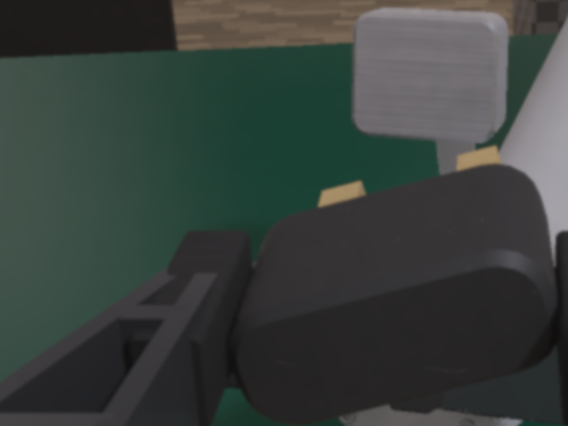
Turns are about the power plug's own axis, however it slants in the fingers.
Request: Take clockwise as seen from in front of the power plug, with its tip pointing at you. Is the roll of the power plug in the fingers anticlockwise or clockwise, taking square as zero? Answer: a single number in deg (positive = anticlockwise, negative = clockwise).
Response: -15
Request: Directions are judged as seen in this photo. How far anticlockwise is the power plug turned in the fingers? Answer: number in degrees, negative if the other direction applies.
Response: 15
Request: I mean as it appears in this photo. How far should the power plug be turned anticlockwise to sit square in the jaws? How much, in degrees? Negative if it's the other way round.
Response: -15
